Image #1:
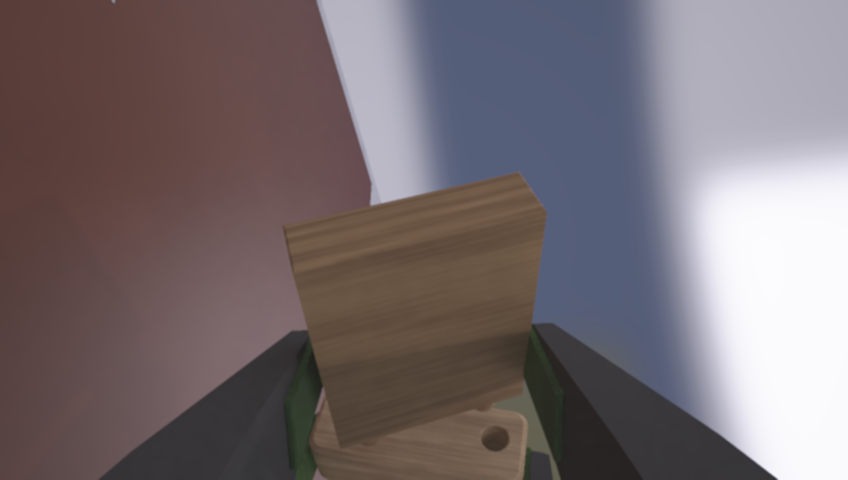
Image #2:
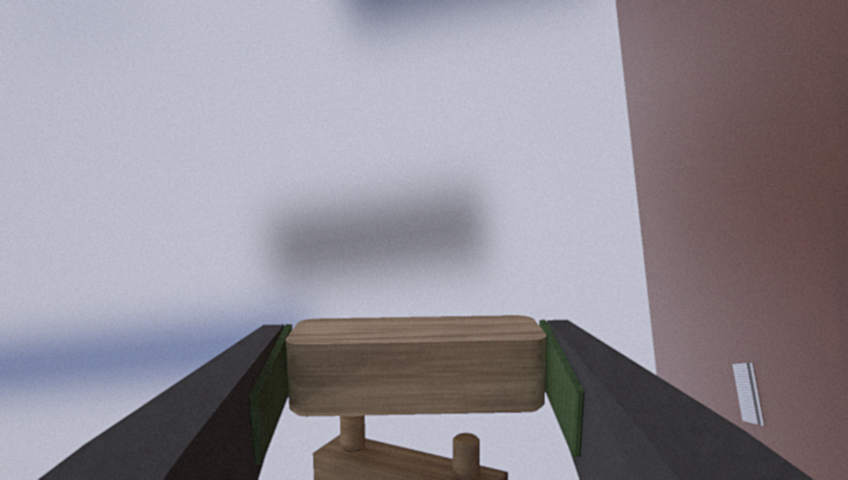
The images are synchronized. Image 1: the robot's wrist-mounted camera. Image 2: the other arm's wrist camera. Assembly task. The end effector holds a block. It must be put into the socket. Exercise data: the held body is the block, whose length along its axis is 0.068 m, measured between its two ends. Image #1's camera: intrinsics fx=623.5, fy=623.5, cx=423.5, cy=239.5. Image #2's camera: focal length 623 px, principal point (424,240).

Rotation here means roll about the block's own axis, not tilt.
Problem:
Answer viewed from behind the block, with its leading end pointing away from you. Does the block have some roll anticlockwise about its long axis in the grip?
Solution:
yes

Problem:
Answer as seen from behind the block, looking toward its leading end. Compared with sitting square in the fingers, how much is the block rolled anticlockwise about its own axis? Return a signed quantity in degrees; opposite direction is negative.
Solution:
+16
